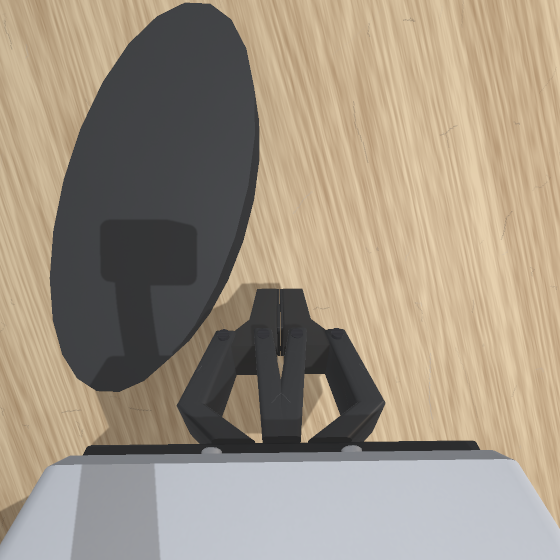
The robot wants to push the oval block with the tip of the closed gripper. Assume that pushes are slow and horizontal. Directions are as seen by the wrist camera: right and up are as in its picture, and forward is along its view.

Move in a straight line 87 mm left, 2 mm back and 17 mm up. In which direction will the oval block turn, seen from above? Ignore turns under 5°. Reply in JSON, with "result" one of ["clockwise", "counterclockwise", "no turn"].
{"result": "clockwise"}

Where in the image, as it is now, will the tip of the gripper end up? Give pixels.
(101, 268)

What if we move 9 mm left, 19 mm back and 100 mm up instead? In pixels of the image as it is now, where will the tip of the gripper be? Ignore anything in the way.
(258, 69)

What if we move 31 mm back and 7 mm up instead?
(279, 291)

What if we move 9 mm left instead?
(262, 303)
